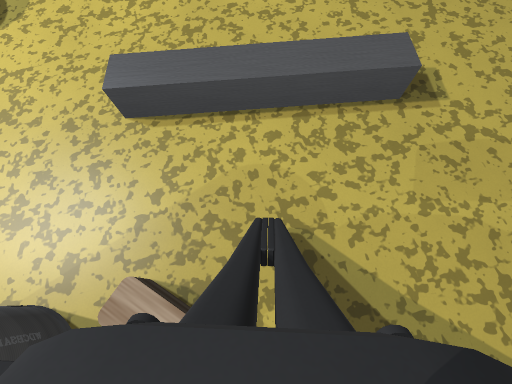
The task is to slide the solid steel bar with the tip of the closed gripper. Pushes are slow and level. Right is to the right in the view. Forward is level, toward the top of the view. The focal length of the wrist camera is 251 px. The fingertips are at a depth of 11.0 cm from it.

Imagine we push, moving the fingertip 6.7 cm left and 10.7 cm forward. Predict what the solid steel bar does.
It slides, and turns clockwise by about 25° (seen from above).

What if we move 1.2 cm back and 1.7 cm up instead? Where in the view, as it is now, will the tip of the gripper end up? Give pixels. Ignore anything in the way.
(268, 245)

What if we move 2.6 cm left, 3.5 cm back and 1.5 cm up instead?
(191, 315)

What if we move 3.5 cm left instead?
(188, 225)

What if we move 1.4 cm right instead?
(299, 223)
